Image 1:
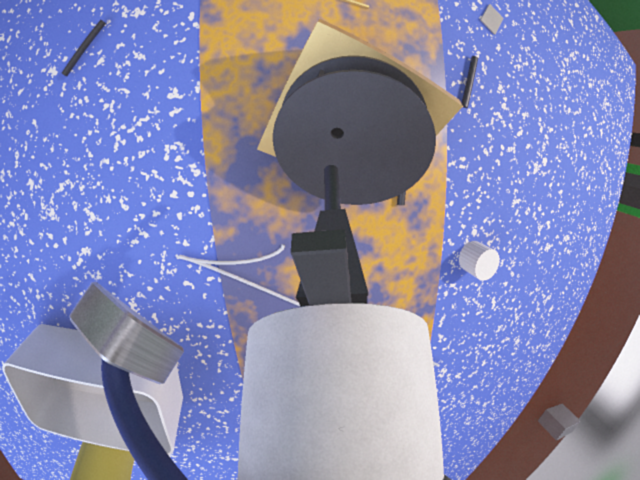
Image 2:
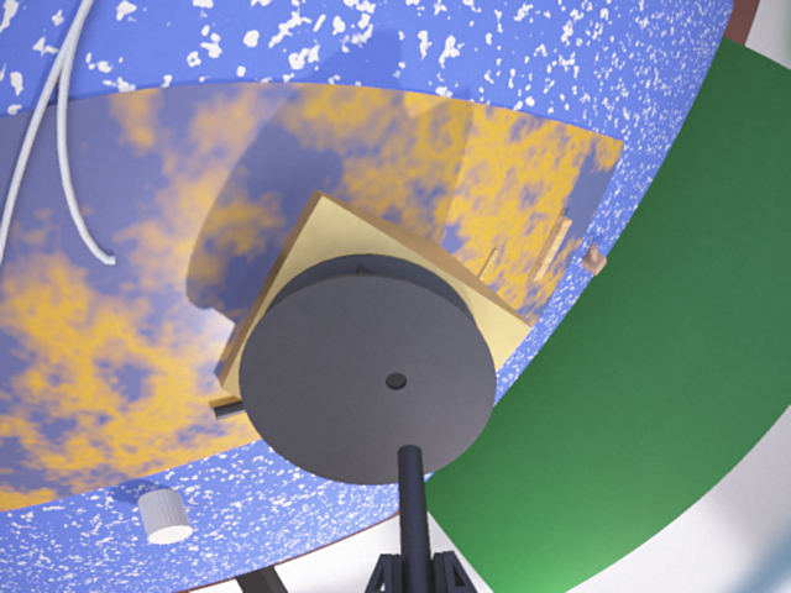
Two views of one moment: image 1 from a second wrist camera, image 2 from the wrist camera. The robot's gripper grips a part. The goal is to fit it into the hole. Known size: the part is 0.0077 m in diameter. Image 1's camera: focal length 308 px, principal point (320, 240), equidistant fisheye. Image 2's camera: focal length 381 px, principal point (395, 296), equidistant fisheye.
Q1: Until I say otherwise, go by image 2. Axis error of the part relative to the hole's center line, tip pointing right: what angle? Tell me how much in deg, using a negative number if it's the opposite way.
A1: 1

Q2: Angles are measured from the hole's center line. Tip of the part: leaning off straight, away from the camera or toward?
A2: Toward

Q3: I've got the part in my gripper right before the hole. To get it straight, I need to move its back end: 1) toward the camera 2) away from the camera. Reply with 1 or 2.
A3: 1

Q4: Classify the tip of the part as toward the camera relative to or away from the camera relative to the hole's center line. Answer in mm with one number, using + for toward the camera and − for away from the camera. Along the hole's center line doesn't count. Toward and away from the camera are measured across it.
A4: 0.8
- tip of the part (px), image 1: (331, 170)
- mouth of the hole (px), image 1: (337, 133)
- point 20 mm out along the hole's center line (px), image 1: (335, 151)
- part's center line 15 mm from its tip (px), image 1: (332, 189)
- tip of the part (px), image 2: (409, 452)
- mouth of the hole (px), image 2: (396, 381)
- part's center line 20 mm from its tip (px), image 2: (412, 506)
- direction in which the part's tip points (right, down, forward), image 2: [-0.02, -0.46, 0.89]
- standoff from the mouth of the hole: 40.7 mm
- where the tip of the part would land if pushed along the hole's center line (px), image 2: (402, 379)
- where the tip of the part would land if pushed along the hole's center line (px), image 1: (335, 129)
